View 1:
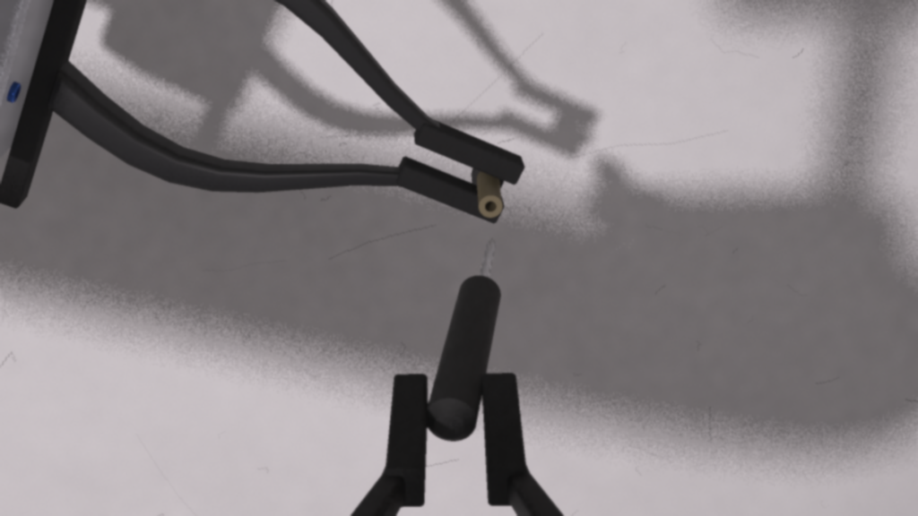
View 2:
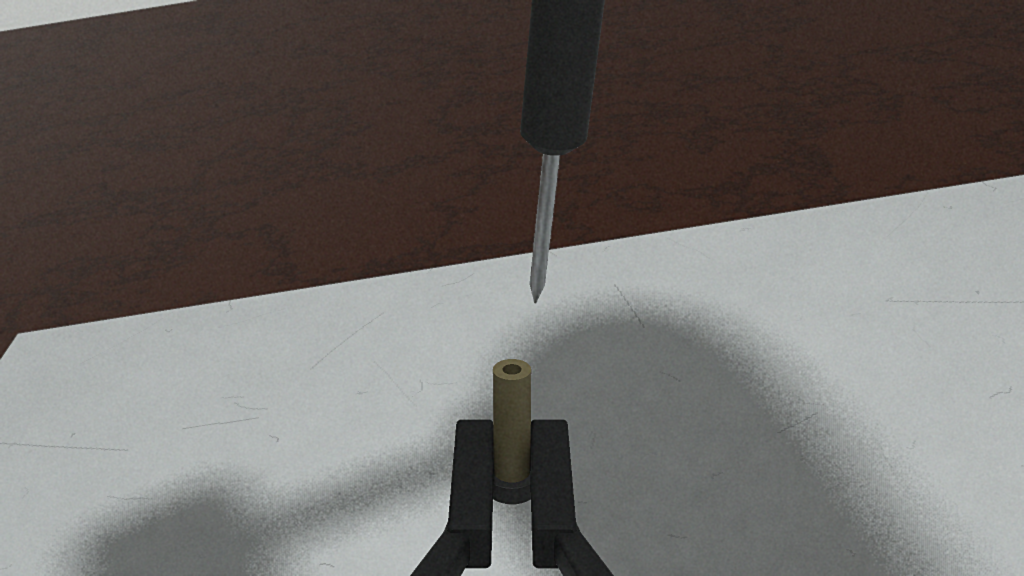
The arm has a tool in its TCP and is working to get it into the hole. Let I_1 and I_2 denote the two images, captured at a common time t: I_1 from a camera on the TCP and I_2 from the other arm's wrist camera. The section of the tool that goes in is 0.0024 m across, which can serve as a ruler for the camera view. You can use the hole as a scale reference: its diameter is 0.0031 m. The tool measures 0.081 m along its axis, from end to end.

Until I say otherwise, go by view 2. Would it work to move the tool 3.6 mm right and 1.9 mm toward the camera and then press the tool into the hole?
Not yet. That move goes the wrong way. Tilt the tool's tail end 4 deg left and 7 deg away from the camera, pivoting on its tip. Move the tool 3.6 mm left and 1.9 mm toward the camera. Then push it straight in.

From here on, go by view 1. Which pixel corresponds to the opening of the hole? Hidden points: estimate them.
(490, 206)

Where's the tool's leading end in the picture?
(492, 238)

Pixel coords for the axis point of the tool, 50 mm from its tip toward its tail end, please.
(469, 339)

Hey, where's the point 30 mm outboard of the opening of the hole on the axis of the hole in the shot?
(495, 255)

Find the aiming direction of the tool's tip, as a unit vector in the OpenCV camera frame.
[0.13, -0.44, 0.89]

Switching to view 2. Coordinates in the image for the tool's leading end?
(535, 302)

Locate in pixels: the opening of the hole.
(512, 369)

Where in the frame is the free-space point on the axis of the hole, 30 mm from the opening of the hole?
(512, 198)

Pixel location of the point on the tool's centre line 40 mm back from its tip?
(560, 67)

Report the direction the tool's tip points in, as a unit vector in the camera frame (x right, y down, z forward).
[-0.08, 0.81, 0.58]

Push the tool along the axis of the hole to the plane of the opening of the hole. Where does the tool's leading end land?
(534, 362)

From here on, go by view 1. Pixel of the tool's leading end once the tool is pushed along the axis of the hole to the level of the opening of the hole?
(491, 221)
